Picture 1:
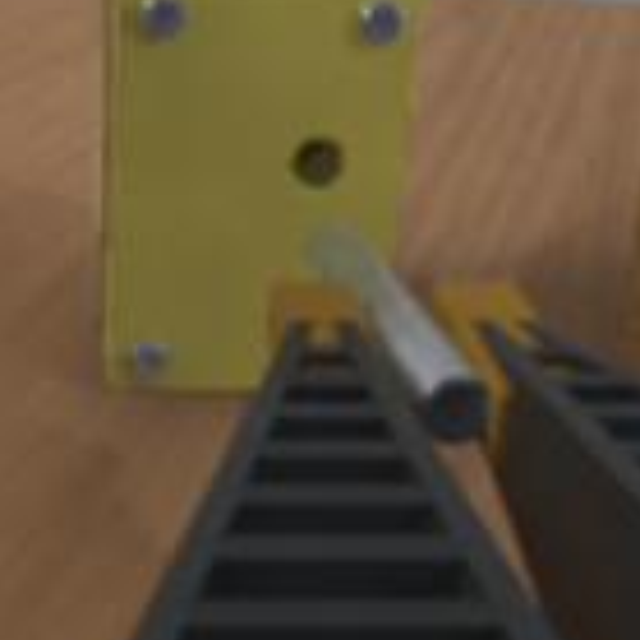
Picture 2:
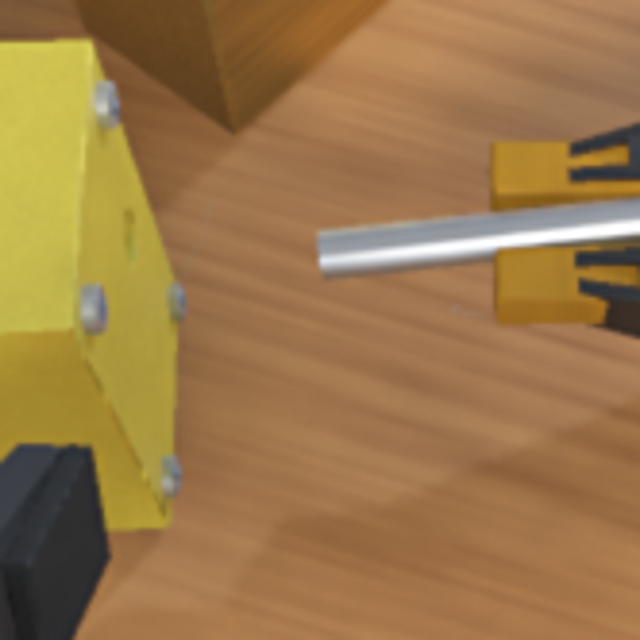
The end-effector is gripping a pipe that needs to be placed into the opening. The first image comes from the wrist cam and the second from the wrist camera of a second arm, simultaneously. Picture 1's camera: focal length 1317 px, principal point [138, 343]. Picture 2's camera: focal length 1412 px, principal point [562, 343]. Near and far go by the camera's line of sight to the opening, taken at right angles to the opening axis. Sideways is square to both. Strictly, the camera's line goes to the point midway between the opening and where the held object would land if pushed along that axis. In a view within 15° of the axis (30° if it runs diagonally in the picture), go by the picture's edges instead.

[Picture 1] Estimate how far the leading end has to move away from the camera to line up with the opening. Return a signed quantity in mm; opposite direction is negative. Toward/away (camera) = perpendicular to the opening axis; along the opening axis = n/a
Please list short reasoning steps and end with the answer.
Picture 1: leading end at [330, 246], opening at [317, 165]
Picture 2: leading end at [321, 255], opening at [130, 237]
Let g be the gap along the axis, d the offset away from picture 1's camera, and s the offset to the right in picture 1
s ≈ -3.7 mm
In picture 1 it looks 8.9 mm out along the axis: 0.33 g + 0.94 d + 0.03 s = 8.9
In picture 2 it looks 24.1 mm out along the axis: 0.98 g + 0.19 d = 24.1
Solving: g = 24.4 mm, d = 1.0 mm
=> -1.0
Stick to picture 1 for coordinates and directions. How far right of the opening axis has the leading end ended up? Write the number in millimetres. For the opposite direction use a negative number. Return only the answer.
-3.7
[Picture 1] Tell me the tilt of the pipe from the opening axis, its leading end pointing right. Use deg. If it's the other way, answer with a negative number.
-3
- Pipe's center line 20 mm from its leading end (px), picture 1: [373, 302]
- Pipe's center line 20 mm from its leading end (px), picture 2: [470, 239]
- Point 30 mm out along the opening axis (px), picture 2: [362, 226]
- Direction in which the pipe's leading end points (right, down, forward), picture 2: [-0.99, 0.11, -0.08]
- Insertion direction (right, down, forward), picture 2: [-0.99, 0.06, -0.10]
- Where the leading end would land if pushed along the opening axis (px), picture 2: [134, 265]
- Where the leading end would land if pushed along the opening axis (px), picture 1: [297, 186]
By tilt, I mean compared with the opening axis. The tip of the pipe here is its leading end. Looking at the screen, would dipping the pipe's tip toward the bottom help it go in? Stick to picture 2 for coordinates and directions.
No
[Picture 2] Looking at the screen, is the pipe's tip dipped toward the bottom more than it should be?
Yes
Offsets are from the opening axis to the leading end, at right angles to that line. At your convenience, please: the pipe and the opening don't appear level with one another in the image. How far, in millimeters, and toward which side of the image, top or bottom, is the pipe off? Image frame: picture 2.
Toward the bottom, 3.7 mm
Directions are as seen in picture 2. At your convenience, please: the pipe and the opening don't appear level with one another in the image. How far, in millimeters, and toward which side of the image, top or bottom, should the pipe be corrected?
Toward the top, 3.7 mm
